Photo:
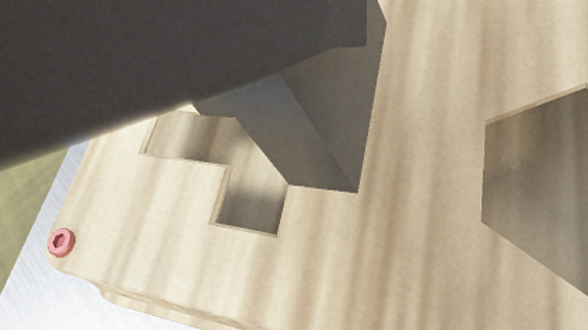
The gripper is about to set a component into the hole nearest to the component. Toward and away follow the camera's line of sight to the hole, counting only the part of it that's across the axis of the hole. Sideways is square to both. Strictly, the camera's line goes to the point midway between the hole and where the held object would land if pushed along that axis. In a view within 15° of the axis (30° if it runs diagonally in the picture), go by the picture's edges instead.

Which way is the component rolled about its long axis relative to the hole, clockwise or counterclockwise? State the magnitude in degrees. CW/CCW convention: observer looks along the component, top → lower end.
0°
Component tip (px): (286, 99)
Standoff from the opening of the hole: 13.0 mm

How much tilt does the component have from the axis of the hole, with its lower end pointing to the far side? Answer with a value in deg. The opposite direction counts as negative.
-3

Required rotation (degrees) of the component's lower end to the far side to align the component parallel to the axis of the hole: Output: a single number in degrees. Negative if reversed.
3
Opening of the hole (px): (219, 136)

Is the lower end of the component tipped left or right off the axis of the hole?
Right

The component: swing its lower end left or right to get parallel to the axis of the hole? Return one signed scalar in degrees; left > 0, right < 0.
3

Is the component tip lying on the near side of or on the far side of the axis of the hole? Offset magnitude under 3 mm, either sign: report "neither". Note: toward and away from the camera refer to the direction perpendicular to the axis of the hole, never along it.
Near side

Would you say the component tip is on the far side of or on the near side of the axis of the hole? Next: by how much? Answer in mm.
Near side, 11.3 mm
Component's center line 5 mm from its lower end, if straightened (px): (279, 86)

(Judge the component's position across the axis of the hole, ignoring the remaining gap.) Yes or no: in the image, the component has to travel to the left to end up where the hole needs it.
Yes

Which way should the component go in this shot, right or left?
It should go left.
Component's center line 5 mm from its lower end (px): (278, 86)
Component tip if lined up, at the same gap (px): (197, 108)
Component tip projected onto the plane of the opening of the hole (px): (303, 130)
